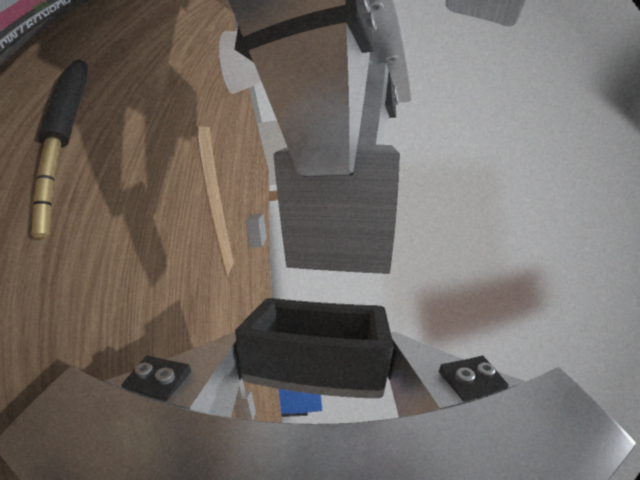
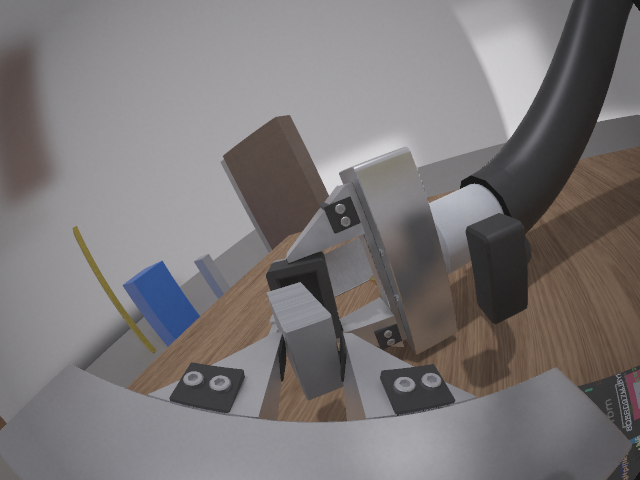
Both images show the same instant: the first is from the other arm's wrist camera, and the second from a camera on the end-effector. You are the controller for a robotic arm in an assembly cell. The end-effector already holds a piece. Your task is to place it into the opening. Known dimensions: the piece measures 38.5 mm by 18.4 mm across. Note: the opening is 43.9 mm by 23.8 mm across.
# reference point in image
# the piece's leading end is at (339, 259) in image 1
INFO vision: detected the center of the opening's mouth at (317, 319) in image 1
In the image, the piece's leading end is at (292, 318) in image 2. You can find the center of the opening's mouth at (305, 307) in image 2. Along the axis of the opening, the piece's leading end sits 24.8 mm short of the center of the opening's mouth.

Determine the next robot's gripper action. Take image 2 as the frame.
Swing the piece's tail end 18° left and 7° away from the camera, pivoting on its leading end. Move the piece 7 mm right and 5 mm away from the camera. Then slide it straight in.

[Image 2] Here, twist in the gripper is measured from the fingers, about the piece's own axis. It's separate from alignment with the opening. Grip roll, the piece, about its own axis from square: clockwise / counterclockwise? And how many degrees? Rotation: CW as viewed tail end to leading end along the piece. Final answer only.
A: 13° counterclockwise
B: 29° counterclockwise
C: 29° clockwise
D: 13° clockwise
A
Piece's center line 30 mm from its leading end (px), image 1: (338, 184)
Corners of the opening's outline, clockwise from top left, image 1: (275, 304), (370, 311), (373, 337), (256, 326)
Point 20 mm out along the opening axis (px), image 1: (318, 273)
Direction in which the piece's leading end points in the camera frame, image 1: [0.05, 0.89, 0.46]
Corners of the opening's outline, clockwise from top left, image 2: (278, 280), (315, 272), (330, 331), (296, 338)
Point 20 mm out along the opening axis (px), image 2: (304, 323)
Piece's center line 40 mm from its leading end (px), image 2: (316, 358)
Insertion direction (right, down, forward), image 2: [0.00, -0.22, 0.98]
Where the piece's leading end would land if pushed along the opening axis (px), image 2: (295, 298)
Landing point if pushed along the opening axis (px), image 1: (337, 316)

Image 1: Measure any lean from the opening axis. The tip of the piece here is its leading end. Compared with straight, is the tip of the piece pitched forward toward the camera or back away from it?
The tip is pitched back away from the camera.
